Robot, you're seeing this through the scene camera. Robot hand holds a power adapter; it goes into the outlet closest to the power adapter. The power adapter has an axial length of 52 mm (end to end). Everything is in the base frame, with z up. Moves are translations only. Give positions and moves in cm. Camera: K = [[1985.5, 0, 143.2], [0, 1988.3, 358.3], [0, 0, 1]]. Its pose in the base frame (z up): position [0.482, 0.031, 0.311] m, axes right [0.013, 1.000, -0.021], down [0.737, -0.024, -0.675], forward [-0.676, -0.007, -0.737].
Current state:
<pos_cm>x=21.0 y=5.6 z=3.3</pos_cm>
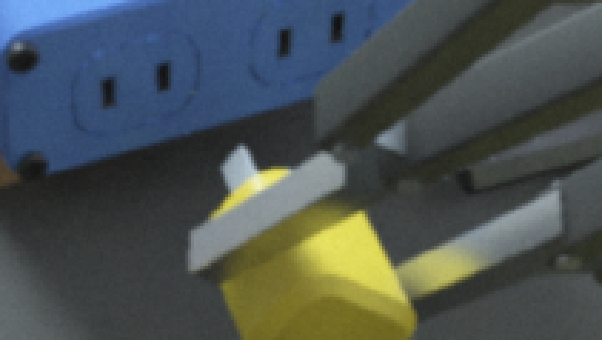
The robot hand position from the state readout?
x=21.0 y=5.6 z=3.3
